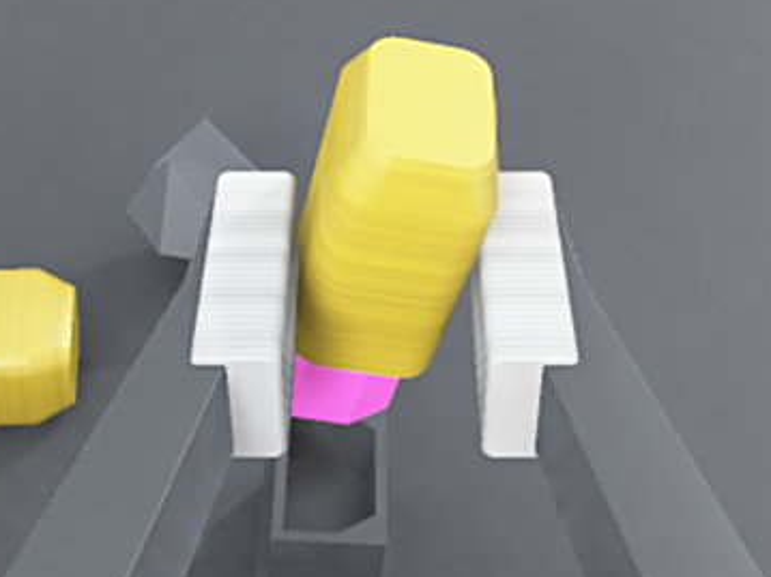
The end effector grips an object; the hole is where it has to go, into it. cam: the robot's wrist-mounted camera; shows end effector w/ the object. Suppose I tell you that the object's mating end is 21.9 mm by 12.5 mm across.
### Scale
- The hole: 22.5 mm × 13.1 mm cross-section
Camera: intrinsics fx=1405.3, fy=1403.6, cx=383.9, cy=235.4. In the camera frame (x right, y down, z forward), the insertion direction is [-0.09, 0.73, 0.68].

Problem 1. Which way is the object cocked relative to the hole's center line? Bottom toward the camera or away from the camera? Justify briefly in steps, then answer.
Bottom at (342, 354)
30 mm back along its center line: (391, 213)
If it were straight, that would be at (358, 187)
The difference has a component of 19.4 px toward the camera
At about 5.56 px/mm, that's 19.4 / 5.56 = 3.5 mm
Its rear end leans asin(3.5 / 30) = 7° that way, so its bottom points away from the camera
=> away
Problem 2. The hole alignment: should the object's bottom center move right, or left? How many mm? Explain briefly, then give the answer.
Bottom at (342, 354), hole at (331, 468)
Gap along the axis ≈ 25.5 mm
Pushed straight in, it lands at (330, 469)
Its miss has a component of 0.4 px left
Scale that way ≈ 6.79 px/mm
Offset = 0.4 / 6.79 = 0.1 mm
=> right, 0.1 mm
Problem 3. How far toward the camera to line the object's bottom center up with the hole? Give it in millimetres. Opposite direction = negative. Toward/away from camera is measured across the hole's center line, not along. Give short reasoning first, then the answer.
Bottom at (342, 354), hole at (331, 468)
Gap along the axis ≈ 25.5 mm
Pushed straight in, it lands at (330, 469)
Its miss has a component of 1.0 px toward the camera
Scale that way ≈ 5.47 px/mm
Offset = 1.0 / 5.47 = 0.2 mm
=> -0.2
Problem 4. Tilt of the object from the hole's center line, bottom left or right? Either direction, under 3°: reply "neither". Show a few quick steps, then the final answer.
Bottom at (342, 354)
30 mm back along its center line: (391, 213)
If it were straight, that would be at (358, 187)
The difference has a component of 35.1 px right
At about 8.37 px/mm, that's 35.1 / 8.37 = 4.2 mm
Its rear end leans asin(4.2 / 30) = 8° that way, so its bottom points left
=> left
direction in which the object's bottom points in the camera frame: [-0.22, 0.62, 0.75]
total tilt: 10°
